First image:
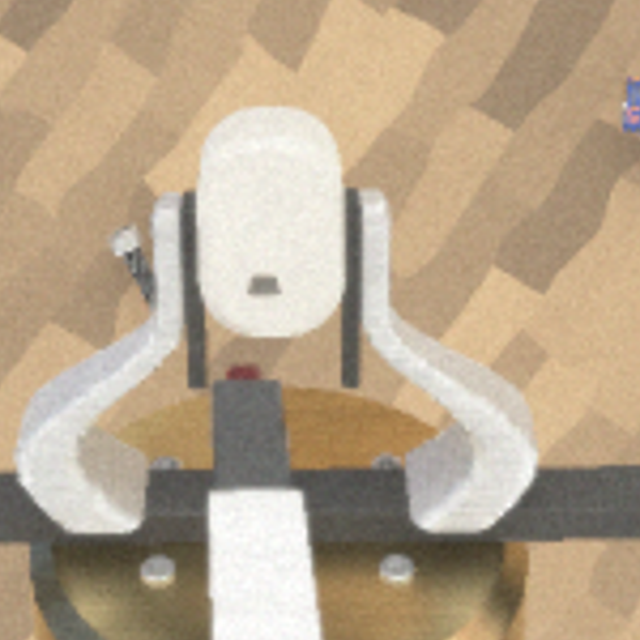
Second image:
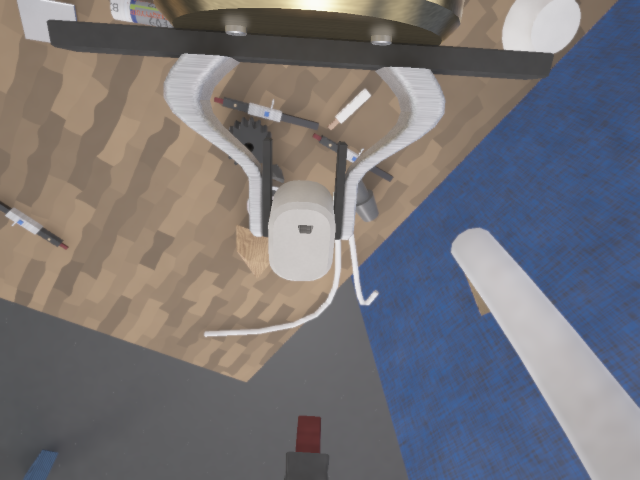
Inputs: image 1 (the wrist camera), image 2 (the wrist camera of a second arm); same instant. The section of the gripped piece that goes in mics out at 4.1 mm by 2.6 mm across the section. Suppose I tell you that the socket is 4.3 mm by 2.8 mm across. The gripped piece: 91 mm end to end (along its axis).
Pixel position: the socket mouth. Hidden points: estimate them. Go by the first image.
(264, 285)
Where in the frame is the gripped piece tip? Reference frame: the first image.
(243, 375)
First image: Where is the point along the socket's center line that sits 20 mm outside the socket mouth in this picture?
(263, 345)
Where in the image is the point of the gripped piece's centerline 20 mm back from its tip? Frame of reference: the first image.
(251, 474)
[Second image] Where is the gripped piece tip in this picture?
(309, 420)
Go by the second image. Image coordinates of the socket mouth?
(305, 229)
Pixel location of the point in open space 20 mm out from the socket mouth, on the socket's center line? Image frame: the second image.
(304, 273)
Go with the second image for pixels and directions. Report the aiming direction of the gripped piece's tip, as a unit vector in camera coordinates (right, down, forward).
[0.03, -0.50, 0.86]
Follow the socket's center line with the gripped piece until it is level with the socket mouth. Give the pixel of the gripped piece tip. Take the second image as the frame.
(309, 257)
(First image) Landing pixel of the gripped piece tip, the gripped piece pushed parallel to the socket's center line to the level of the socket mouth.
(249, 217)
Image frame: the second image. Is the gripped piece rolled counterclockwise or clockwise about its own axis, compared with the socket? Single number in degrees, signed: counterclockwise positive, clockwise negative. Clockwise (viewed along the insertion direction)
0
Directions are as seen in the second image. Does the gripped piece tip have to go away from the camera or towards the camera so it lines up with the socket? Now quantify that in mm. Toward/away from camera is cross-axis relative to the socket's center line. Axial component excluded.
9.5 mm towards
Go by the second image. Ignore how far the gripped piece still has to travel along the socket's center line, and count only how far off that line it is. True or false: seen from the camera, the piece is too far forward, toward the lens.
False
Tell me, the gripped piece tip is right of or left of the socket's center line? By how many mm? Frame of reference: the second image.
1.4 mm right
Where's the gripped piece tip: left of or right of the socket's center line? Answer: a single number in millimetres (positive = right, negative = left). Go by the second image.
1.4
